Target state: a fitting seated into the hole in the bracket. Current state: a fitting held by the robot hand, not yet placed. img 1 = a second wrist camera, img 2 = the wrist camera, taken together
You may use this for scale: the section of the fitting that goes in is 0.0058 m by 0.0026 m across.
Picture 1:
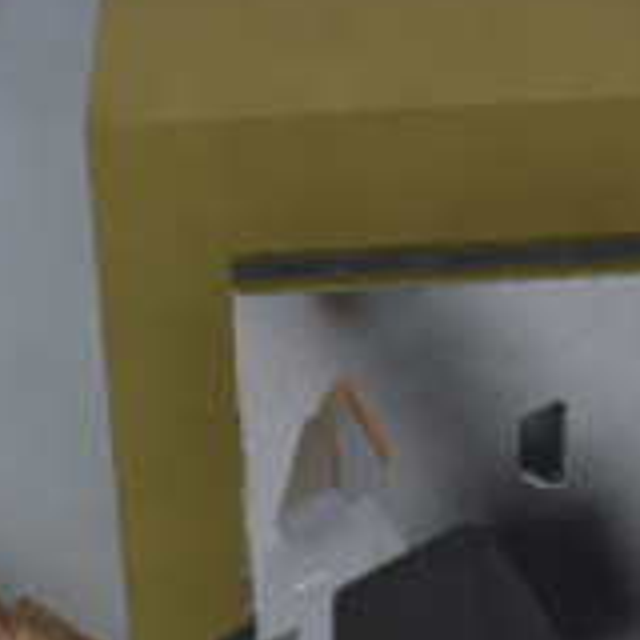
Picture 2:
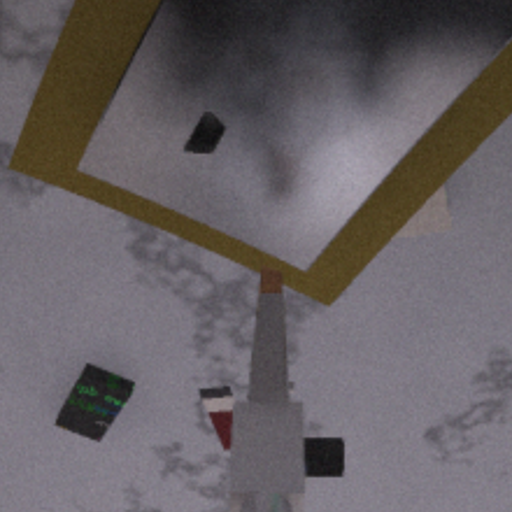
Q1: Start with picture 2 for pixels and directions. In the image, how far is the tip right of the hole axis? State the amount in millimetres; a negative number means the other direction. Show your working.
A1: Tip at (272, 283), hole at (206, 136)
Gap along the axis ≈ 11.4 mm
Pushed straight in, it lands at (279, 228)
Its miss has a component of 90.5 px right
Scale that way ≈ 8.11 px/mm
Offset = 90.5 / 8.11 = 11.2 mm
Answer: 11.2
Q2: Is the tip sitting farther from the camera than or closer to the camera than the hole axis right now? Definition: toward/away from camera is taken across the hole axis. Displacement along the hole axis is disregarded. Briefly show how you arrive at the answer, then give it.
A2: Picture 2: tip at (272, 283), hole at (206, 136)
Picture 1: tip at (349, 418), hole at (542, 446)
Let g be the gap along the axis, d the offset away from picture 2's camera, and s the offset to the right in picture 2
s ≈ 11.2 mm
In picture 2 it looks 14.8 mm out along the axis: 0.51 g + 0.86 d - 0.1 s = 14.8
In picture 1 it looks -6.2 mm out along the axis: 0.42 g - 0.9 d - 0.03 s = -6.2
Solving: g = 11.3 mm, d = 11.8 mm
Answer: Farther
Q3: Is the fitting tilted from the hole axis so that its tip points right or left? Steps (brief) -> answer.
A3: Tip at (272, 283)
30 mm back along its center line: (267, 493)
If it were straight, that would be at (246, 487)
The difference has a component of 22.5 px right
At about 10.42 px/mm, that's 22.5 / 10.42 = 2.2 mm
Its tail end leans asin(2.2 / 30) = 4° that way, so its tip points left
Answer: Left
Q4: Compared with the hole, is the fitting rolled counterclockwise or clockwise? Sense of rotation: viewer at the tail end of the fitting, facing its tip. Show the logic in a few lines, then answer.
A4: Across its tip, its midline runs from (261, 283) to (282, 283)
Matched to the hole, that would run from (262, 279) to (281, 287)
So it's rolled about 30° counterclockwise
Answer: Counterclockwise
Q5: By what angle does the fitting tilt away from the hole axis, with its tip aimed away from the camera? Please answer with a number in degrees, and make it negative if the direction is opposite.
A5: -1
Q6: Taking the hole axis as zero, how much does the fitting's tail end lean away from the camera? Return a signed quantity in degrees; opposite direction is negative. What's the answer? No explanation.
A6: 1
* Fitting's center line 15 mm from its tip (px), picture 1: (349, 521)
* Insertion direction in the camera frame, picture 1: [-0.03, -0.52, 0.85]
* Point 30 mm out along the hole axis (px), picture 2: (159, 296)
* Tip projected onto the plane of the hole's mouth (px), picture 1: (337, 354)
